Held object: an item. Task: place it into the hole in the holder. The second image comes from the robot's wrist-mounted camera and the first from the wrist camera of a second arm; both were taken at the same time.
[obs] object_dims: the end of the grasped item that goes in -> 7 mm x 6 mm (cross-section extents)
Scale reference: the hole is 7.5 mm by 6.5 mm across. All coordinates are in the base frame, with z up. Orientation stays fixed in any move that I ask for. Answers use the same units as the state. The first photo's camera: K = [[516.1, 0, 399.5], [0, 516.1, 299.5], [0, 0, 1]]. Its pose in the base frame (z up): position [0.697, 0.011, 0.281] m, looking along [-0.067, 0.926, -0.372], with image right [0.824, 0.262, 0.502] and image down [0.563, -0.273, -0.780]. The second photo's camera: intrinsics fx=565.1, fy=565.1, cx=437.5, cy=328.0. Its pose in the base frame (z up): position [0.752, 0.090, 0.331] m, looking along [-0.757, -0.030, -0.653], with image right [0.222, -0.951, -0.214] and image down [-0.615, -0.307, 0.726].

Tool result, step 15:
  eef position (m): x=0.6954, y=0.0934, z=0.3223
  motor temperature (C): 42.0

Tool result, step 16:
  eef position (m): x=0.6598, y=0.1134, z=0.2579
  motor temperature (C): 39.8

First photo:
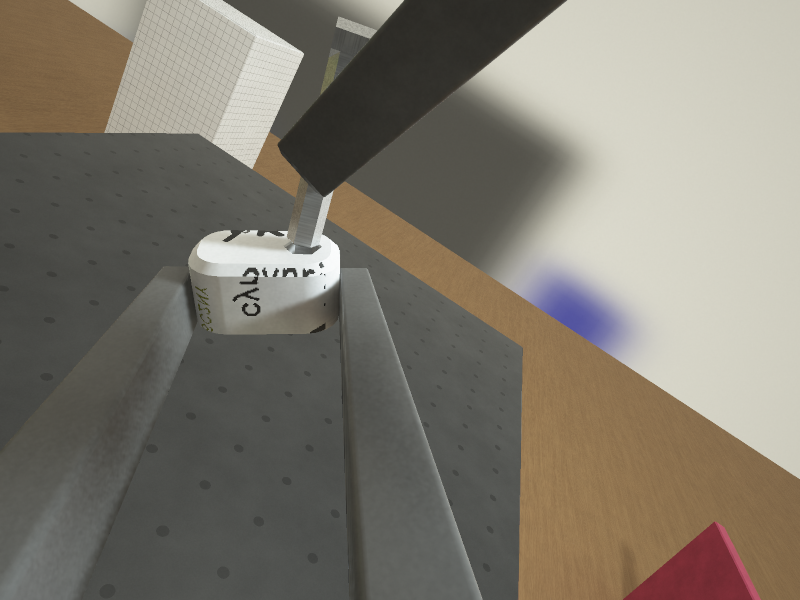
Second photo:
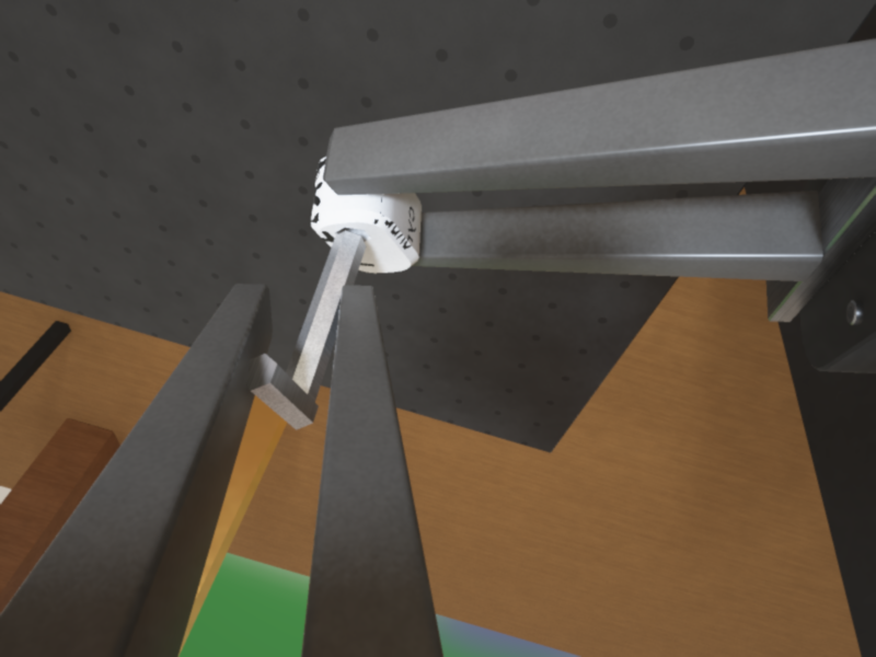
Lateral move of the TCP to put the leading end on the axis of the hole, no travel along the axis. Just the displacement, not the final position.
x=0.0001, y=-0.0002, z=0.0000
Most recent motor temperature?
39.8 C
